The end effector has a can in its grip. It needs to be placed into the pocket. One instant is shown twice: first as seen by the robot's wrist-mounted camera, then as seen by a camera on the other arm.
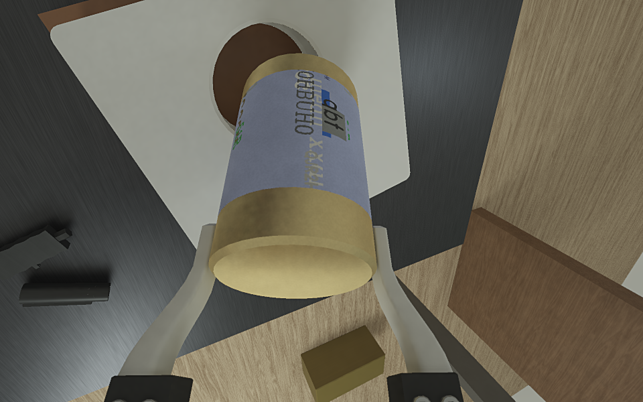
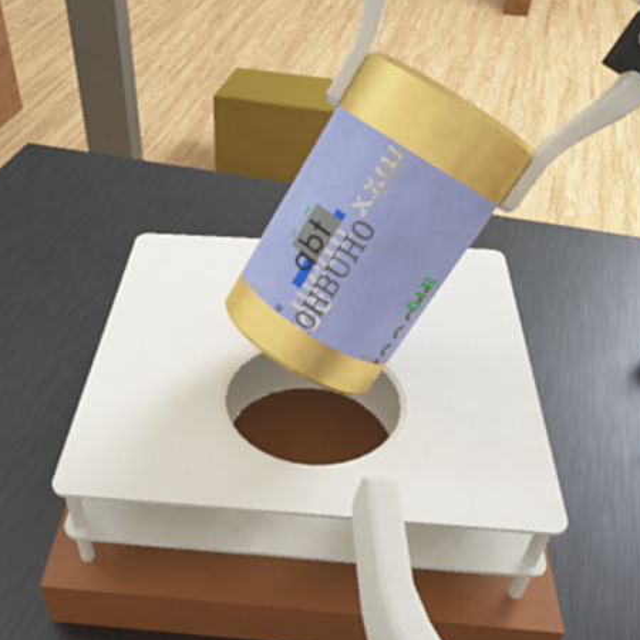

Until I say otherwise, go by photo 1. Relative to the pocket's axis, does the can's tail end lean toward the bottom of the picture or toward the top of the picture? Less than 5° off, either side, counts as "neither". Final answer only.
down
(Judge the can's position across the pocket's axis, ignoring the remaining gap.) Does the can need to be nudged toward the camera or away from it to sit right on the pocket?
Toward it
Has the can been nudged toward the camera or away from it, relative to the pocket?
Away from it
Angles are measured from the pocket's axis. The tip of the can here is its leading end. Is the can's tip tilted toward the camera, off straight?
No.
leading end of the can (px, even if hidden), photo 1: (300, 104)
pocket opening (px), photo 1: (273, 89)
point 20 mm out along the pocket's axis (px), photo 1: (284, 95)
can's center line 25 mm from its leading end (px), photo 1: (299, 138)
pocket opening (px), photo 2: (312, 397)
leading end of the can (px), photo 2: (295, 346)
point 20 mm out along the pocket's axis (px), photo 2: (316, 357)
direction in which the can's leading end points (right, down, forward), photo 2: [-0.49, 0.78, 0.38]
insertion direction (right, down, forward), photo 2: [0.02, 0.70, 0.71]
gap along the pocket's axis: 17.0 mm
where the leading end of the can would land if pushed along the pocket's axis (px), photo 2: (293, 380)
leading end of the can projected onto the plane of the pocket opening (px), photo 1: (290, 99)
